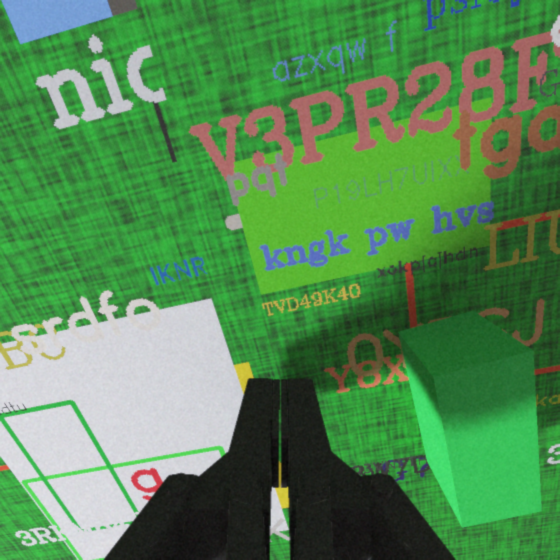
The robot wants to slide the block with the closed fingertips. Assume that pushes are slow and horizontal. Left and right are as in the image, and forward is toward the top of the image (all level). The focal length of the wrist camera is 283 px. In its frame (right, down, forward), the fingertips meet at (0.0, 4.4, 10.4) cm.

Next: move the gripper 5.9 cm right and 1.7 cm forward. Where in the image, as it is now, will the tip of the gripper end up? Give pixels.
(448, 362)

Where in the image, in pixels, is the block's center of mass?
(467, 419)

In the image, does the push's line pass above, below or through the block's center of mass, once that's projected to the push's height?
Above it

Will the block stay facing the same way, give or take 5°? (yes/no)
no
